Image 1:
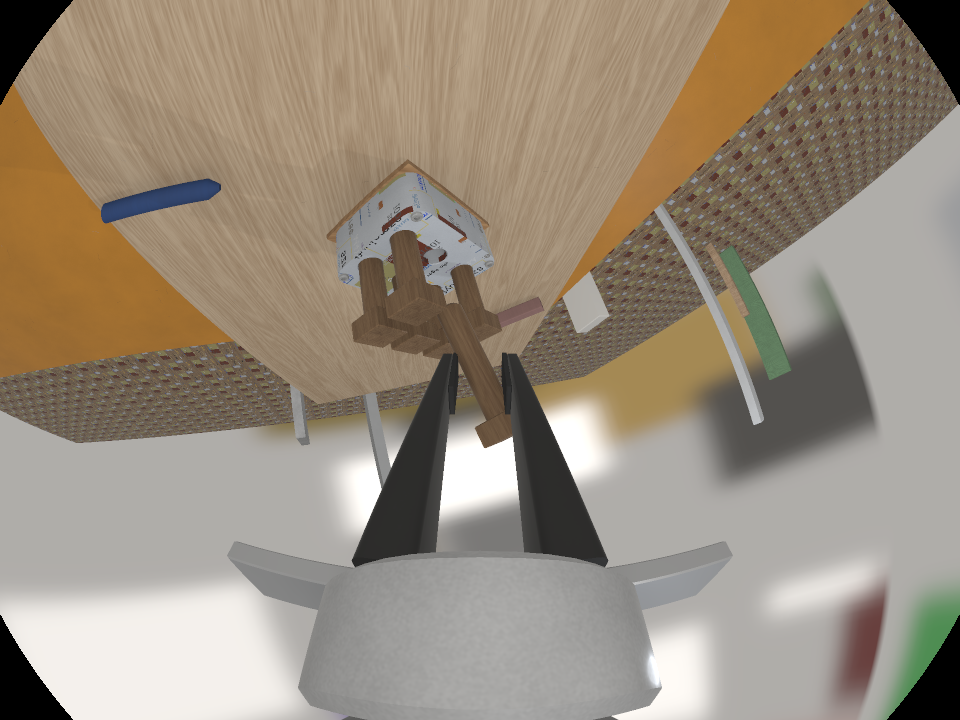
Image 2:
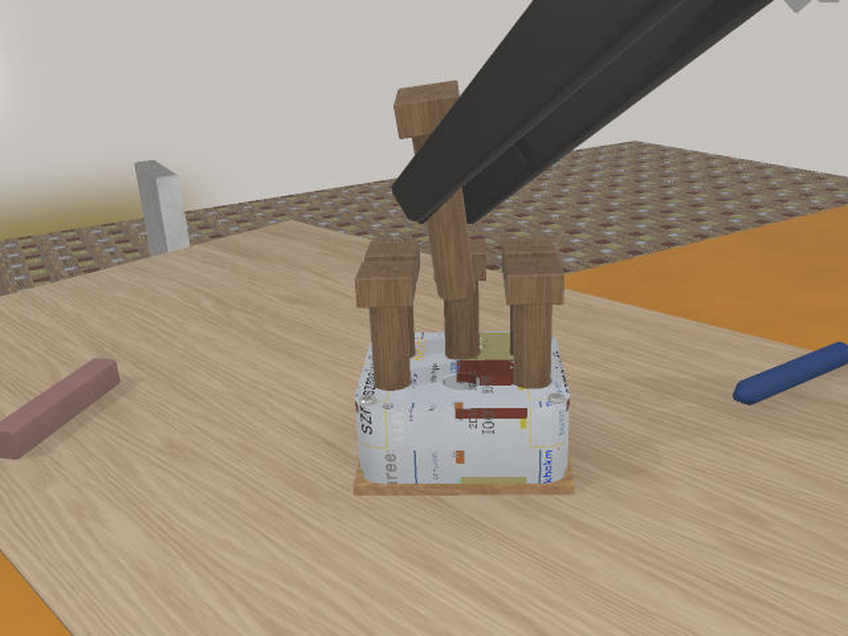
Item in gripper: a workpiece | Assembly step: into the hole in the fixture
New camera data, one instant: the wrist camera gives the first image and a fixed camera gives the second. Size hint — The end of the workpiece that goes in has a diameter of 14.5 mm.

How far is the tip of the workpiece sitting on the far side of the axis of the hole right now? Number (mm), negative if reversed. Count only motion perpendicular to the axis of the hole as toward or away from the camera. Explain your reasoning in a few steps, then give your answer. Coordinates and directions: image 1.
Image 1: tip at (448, 308), hole at (435, 256)
Image 2: tip at (457, 294), hole at (461, 380)
Let g be the gap along the axis, d the offset away from image 1's camera, and s the offset to the right in image 1
s ≈ 0.0 mm
In image 1 it looks 29.5 mm out along the axis: 0.8 g + 0.59 d = 29.5
In image 2 it looks -0.9 mm across the axis (right is positive): -0.84 d - 0.55 s = -0.9
Solving: g = 36.1 mm, d = 1.1 mm
Answer: +1.1
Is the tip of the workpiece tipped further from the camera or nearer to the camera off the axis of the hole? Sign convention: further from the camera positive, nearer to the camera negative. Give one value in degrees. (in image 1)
-1
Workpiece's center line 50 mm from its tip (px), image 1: (487, 389)
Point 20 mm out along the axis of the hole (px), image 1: (442, 284)
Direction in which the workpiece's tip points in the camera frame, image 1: [-0.42, -0.86, 0.27]
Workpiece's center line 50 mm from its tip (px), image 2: (438, 168)
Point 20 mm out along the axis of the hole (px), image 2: (460, 333)
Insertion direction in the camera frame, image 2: [0.04, 0.93, 0.37]
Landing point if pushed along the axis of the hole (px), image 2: (459, 380)
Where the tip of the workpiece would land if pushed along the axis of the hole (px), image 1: (435, 257)
